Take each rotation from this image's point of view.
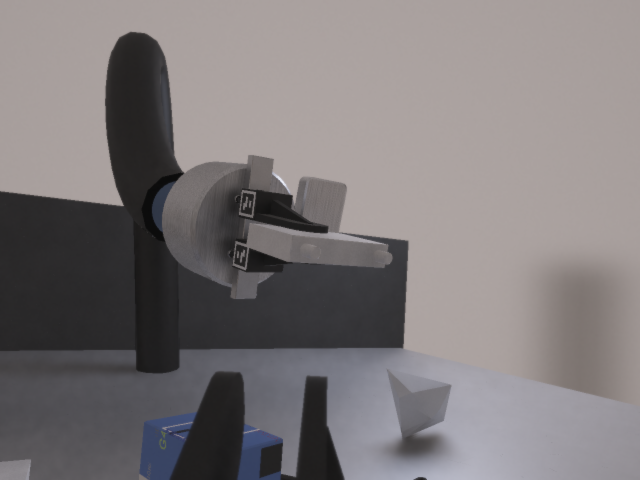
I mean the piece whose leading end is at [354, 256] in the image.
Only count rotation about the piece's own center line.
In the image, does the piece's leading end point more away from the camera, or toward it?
toward
